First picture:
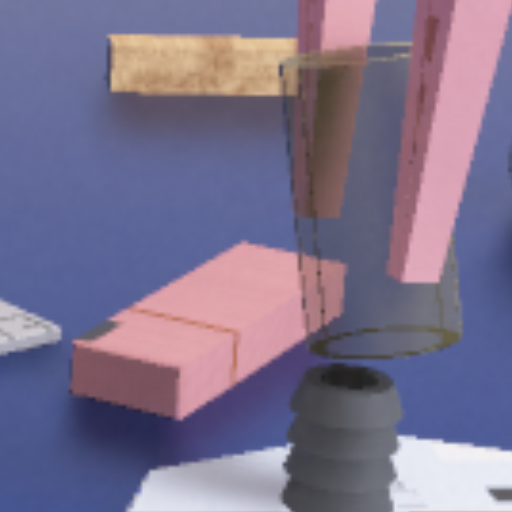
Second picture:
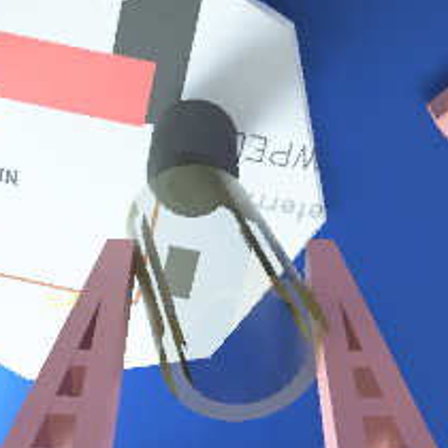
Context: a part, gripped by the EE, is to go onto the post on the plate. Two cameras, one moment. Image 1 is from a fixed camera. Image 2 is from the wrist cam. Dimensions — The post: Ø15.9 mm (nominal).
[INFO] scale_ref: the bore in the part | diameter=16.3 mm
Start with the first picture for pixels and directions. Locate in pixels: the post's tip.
x=348, y=379
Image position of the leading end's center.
x=384, y=342
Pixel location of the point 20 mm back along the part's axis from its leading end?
x=371, y=204
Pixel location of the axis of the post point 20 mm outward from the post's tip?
x=361, y=245
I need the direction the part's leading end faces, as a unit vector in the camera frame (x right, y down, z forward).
[0.14, 0.98, 0.16]
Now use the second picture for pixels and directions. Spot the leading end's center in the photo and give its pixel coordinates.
x=191, y=225
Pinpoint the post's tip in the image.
x=191, y=184
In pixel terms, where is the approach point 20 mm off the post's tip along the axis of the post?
x=187, y=244
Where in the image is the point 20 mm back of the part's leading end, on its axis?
x=213, y=278
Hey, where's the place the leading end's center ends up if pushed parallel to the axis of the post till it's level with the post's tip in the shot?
x=192, y=211
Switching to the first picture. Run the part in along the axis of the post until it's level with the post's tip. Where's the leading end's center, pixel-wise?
x=380, y=376
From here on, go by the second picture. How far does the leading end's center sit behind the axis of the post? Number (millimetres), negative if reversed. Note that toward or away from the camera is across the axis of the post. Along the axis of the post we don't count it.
5.0
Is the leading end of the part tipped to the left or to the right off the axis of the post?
left
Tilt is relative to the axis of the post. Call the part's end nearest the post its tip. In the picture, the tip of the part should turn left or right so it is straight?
right
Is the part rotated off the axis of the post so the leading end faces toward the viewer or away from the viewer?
away
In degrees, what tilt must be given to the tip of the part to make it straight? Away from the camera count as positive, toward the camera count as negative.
-7°
